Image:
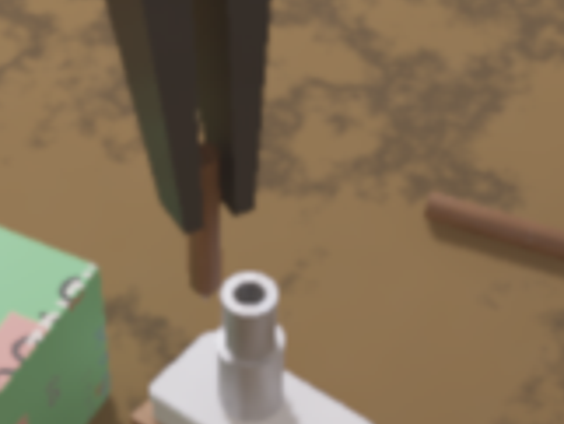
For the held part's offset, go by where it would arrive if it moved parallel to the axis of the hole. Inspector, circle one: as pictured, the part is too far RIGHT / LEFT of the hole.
Left
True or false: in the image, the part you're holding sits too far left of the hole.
True
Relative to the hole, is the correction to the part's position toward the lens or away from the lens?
Away from the lens
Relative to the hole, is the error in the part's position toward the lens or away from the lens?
Toward the lens
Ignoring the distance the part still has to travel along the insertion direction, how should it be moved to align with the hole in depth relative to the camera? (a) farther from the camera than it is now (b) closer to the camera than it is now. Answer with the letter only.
a
